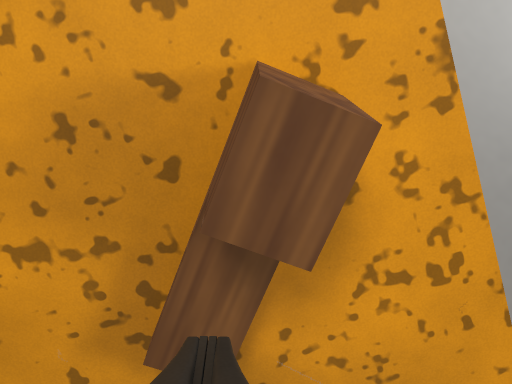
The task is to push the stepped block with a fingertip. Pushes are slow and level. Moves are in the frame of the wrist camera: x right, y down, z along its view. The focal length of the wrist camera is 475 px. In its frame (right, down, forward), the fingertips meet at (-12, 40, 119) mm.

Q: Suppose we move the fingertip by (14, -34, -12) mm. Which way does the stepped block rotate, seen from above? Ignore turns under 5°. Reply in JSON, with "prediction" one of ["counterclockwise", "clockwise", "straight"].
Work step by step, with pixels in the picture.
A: The push goes from (208, 352) to (265, 220).
In the picture, it goes mostly up.
The center of mass is at (255, 207). Projected to the push's height, it's at (256, 242).
The push's line passes through the center of mass.
Pushing up, through the center of mass, slides it with almost no turn.
Answer: {"prediction": "straight"}
